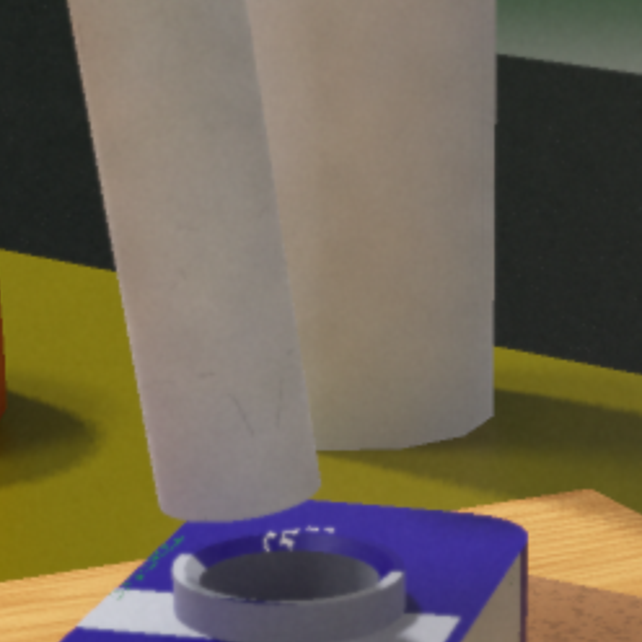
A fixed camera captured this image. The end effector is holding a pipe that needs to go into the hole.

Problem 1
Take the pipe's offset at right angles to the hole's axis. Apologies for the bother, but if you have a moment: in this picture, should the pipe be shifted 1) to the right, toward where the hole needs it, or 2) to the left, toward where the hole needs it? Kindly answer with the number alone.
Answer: 1
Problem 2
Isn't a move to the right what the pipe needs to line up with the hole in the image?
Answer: Yes
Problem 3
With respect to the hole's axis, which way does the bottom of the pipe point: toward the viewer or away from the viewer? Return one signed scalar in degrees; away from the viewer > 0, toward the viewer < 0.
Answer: 2
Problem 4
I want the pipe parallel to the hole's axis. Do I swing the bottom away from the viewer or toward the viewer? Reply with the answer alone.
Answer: Toward
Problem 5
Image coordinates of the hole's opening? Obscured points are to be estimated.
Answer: [289, 566]
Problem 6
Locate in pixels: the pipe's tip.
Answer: [240, 492]
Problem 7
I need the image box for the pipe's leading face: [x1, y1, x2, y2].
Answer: [159, 465, 320, 522]
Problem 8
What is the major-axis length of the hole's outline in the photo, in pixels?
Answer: 180 px
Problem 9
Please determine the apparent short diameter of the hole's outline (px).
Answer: 58 px
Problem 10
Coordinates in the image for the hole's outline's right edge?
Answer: [379, 564]
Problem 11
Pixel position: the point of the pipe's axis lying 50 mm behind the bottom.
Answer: [176, 109]
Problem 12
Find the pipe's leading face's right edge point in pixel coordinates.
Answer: [320, 482]
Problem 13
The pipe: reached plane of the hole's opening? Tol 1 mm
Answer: No
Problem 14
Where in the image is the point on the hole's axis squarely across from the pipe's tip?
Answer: [288, 490]
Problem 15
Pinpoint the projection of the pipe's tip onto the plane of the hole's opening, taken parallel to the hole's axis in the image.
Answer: [242, 569]
